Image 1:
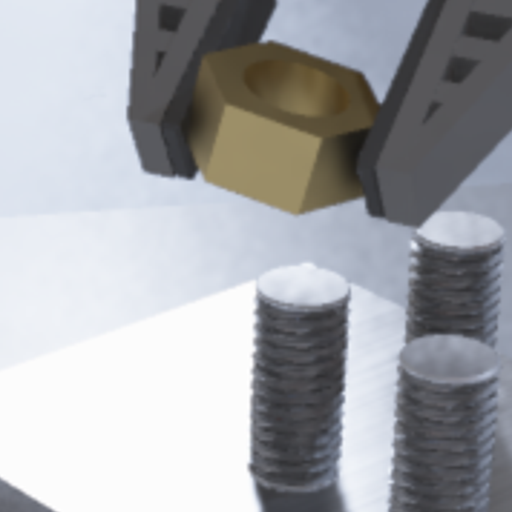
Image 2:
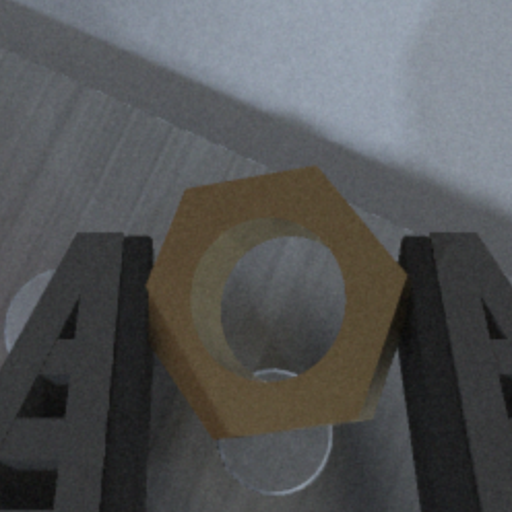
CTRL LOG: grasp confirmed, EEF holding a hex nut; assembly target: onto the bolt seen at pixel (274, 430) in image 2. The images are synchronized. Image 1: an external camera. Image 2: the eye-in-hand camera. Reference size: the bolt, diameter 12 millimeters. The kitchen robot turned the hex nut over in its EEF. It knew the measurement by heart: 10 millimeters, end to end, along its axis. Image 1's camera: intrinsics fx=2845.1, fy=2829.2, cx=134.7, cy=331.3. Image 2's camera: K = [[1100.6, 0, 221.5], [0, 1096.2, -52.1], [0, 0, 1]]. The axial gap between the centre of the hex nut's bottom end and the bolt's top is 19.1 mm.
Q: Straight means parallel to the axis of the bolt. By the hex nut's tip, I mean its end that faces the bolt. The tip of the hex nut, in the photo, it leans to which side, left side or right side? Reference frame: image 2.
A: right
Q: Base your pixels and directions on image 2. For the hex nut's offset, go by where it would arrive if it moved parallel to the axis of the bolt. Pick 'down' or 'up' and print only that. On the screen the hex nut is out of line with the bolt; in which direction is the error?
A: up
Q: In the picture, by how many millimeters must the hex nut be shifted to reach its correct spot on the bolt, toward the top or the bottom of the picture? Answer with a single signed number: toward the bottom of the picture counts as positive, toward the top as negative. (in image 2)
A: +10.1 mm
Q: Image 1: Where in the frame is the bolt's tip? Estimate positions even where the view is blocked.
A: [303, 285]
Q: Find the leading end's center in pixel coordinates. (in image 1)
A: [273, 165]
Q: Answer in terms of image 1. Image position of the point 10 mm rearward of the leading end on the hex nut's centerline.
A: [296, 89]
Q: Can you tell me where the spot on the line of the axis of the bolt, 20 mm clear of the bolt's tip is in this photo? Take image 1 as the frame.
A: [311, 129]
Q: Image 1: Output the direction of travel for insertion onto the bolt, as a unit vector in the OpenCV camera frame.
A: [-0.02, 0.90, 0.44]
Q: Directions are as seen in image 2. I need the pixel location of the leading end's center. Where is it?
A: [289, 309]
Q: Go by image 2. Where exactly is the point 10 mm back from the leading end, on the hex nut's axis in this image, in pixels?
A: [267, 297]
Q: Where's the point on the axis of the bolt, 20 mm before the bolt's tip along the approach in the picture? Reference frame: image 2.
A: [285, 436]
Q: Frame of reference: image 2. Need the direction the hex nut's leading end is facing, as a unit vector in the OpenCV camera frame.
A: [0.23, 0.38, 0.89]
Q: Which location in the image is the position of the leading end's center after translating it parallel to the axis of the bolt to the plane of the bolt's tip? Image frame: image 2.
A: [279, 323]
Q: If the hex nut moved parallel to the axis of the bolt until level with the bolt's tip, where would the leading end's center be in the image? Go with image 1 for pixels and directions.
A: [265, 316]
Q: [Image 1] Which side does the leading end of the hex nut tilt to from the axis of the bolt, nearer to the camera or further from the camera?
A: Further
